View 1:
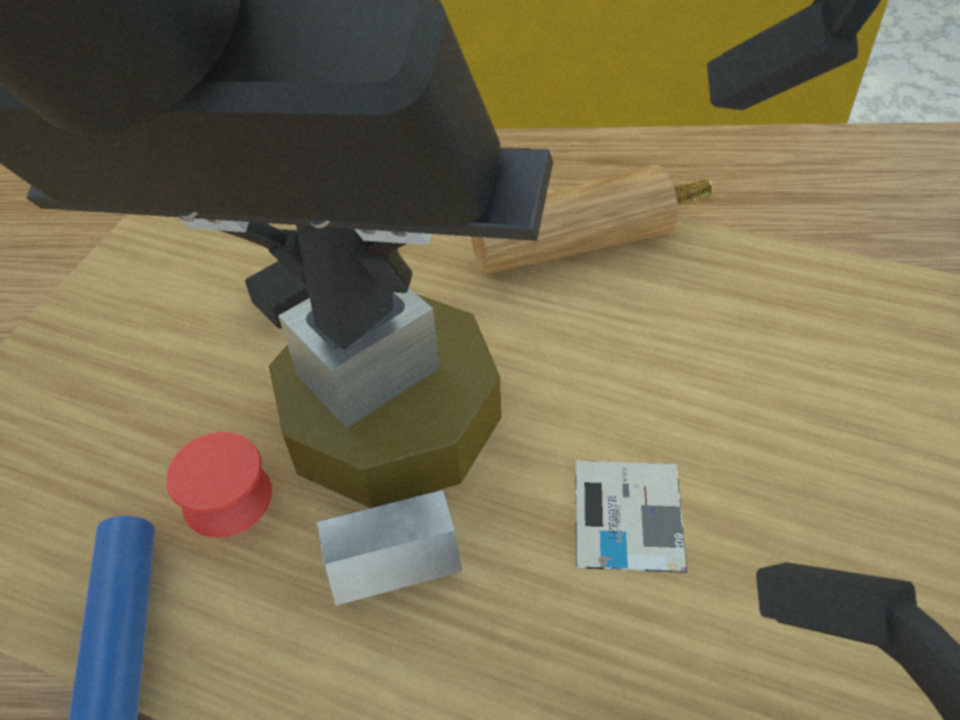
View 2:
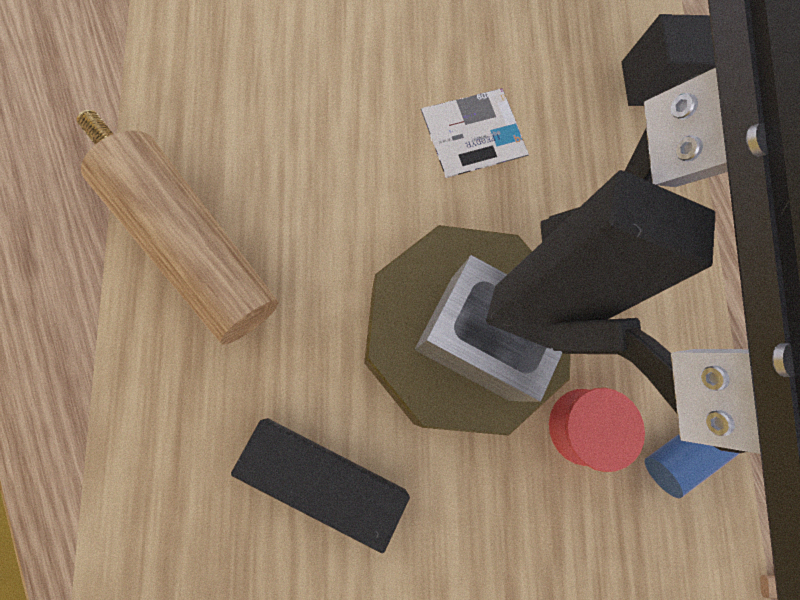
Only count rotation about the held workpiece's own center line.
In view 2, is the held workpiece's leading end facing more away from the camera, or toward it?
away
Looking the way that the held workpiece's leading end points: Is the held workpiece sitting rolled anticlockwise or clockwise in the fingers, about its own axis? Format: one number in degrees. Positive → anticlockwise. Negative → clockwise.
-26.9
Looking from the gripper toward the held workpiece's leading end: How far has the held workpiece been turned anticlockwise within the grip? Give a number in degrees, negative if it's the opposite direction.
-26.9
